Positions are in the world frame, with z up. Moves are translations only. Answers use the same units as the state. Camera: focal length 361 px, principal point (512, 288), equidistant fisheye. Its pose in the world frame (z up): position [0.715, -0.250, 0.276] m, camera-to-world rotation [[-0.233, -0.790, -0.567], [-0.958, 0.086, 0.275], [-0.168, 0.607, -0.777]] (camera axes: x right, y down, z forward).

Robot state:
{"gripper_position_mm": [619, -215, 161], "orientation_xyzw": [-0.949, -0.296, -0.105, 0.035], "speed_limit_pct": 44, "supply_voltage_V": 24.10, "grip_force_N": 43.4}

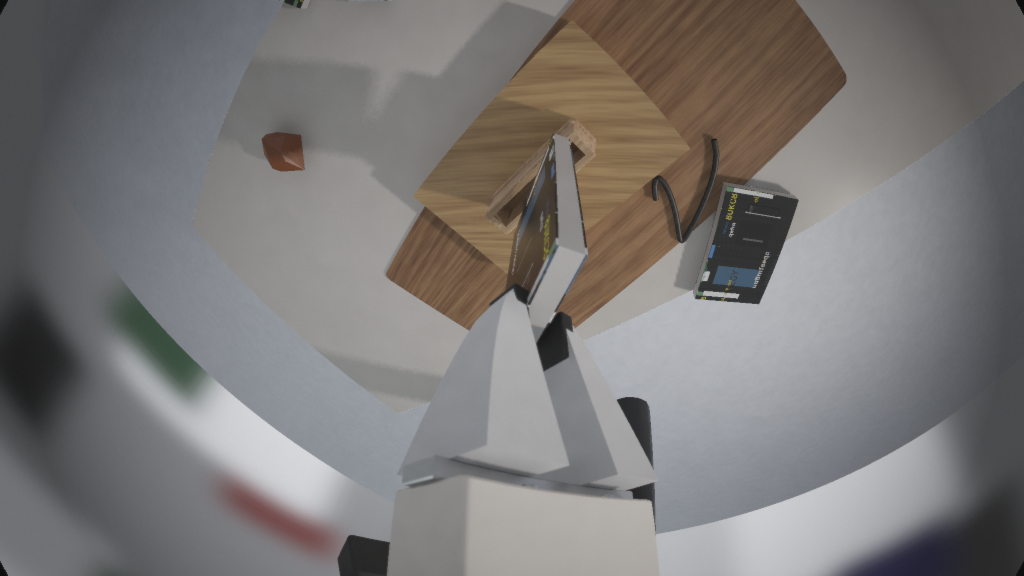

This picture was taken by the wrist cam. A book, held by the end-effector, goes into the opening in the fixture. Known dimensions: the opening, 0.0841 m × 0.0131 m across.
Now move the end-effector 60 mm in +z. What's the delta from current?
[0, 0, 60]
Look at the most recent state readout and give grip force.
43.4 N
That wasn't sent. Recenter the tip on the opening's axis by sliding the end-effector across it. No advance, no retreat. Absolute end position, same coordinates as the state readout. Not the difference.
[617, -211, 161]
